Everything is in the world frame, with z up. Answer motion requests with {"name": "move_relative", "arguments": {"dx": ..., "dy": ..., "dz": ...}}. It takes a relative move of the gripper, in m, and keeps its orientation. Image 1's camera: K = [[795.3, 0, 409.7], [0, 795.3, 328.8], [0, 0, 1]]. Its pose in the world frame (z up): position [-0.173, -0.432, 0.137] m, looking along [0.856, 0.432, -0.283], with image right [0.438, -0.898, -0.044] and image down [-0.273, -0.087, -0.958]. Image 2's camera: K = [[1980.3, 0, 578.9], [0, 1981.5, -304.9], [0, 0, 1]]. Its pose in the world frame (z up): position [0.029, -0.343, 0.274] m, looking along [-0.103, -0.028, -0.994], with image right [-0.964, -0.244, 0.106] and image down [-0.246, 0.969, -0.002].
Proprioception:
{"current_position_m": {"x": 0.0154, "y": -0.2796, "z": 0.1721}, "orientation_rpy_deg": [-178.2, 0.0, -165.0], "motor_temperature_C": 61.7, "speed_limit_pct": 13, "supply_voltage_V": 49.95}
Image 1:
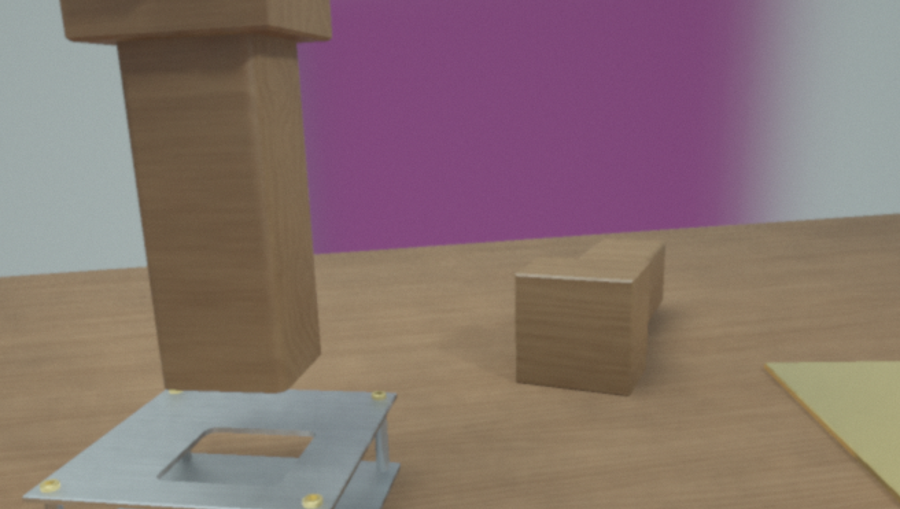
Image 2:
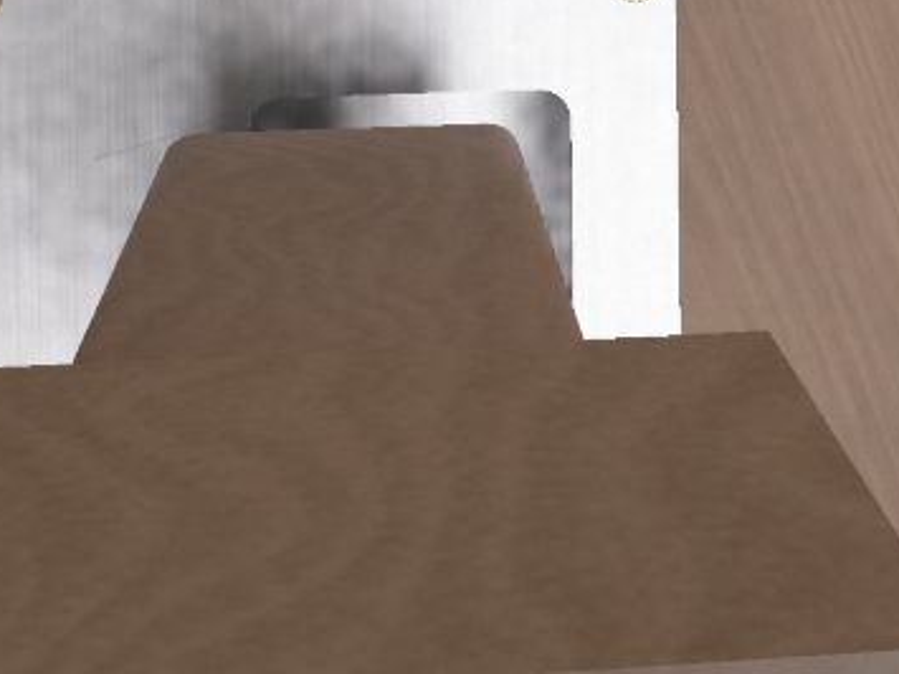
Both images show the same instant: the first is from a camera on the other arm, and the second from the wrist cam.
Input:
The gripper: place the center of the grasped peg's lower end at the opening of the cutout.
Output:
{"name": "move_relative", "arguments": {"dx": -0.0082, "dy": -0.0004, "dz": -0.0254}}
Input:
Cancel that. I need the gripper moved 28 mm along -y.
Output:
{"name": "move_relative", "arguments": {"dx": 0.0000, "dy": -0.0280, "dz": 0.0000}}
